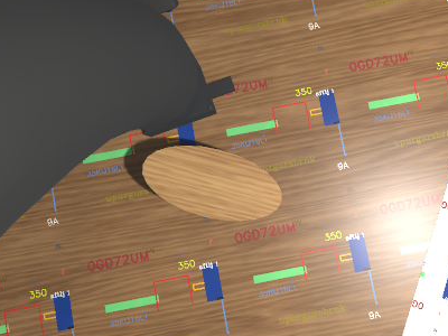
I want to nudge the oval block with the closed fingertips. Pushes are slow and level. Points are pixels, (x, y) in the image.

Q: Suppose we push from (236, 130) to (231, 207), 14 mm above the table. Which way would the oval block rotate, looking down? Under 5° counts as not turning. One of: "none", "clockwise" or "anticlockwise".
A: clockwise
